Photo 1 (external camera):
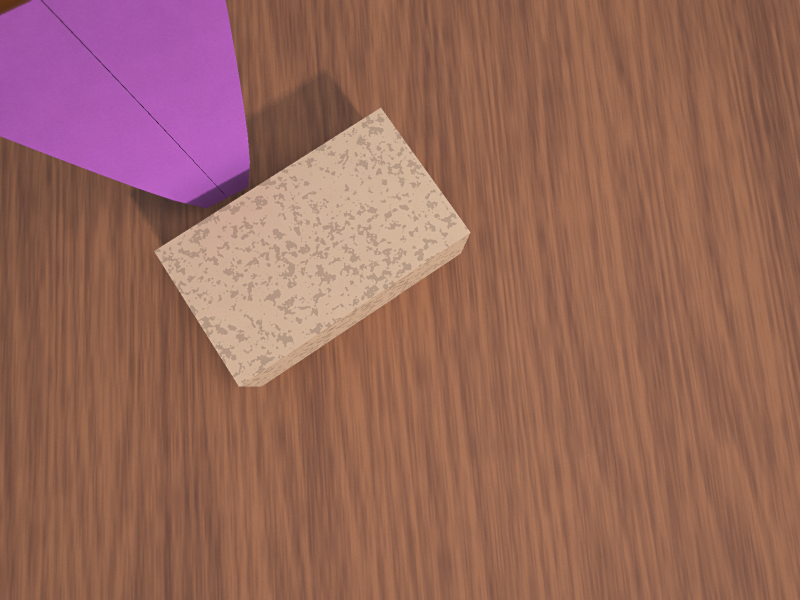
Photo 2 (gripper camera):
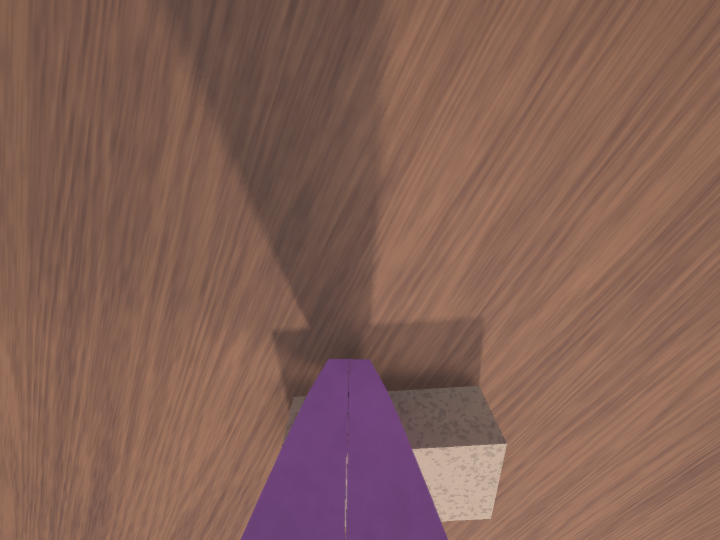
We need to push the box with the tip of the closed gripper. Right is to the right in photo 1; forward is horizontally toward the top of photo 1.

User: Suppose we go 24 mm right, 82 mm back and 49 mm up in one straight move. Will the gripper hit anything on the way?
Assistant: Yes.
